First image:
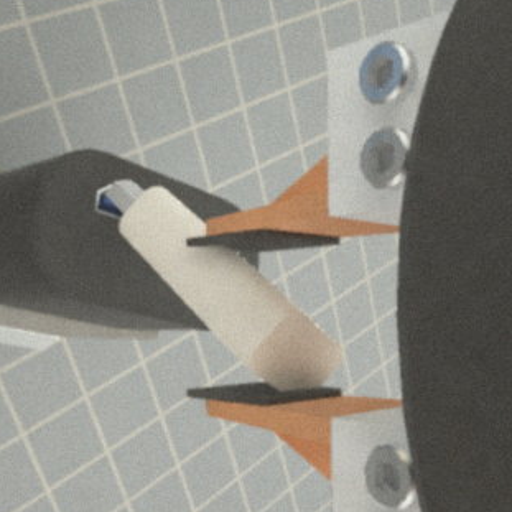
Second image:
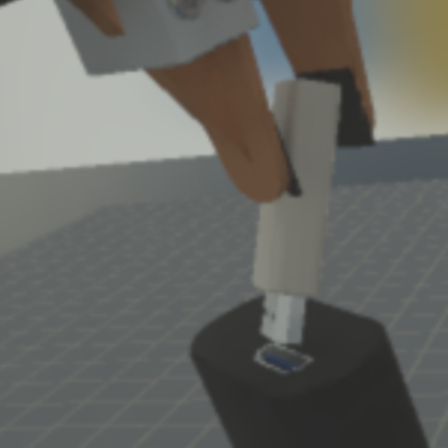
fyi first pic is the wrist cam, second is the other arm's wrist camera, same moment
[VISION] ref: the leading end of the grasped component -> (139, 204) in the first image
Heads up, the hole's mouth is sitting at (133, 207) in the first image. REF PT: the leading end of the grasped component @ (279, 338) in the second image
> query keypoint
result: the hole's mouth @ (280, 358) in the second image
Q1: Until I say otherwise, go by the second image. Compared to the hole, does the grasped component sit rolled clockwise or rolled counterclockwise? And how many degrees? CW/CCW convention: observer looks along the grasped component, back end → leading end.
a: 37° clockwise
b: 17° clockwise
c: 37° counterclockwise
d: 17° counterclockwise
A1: b

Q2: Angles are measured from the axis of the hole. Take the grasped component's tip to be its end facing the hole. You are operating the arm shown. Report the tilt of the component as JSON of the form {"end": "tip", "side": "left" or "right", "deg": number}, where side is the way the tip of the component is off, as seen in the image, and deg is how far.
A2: {"end": "tip", "side": "left", "deg": 29}

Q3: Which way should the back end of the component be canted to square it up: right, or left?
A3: It should be canted left.

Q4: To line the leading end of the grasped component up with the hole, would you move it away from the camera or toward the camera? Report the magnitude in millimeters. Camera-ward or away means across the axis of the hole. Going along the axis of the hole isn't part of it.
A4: away, 1.5 mm

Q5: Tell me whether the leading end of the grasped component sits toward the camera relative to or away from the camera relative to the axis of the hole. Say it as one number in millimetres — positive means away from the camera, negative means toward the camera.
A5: -1.5

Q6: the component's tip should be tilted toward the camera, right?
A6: no

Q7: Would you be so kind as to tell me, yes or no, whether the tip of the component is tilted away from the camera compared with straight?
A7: No
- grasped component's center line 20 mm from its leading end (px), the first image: (196, 260)
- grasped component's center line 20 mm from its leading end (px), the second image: (291, 231)
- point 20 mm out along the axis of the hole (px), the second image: (241, 266)
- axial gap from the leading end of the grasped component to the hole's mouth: 4.6 mm
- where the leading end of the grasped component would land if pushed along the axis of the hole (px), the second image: (287, 359)
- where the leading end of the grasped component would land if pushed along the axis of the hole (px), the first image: (124, 207)
